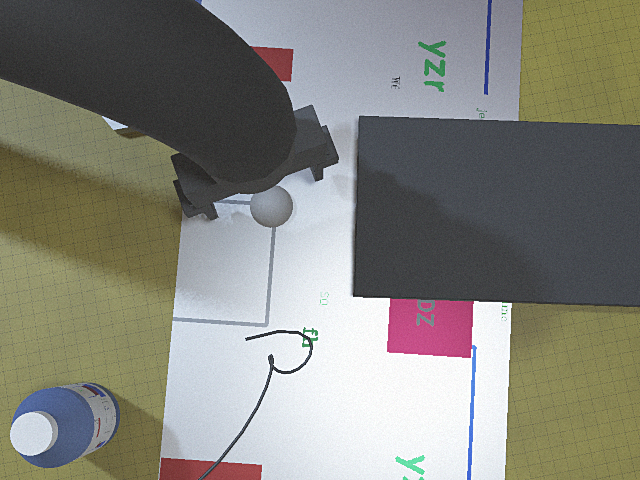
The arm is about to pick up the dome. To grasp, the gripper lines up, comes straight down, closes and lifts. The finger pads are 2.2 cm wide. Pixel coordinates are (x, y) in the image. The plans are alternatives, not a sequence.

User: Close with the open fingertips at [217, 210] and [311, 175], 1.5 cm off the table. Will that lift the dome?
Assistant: No

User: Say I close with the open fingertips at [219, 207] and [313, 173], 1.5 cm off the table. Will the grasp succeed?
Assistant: No.
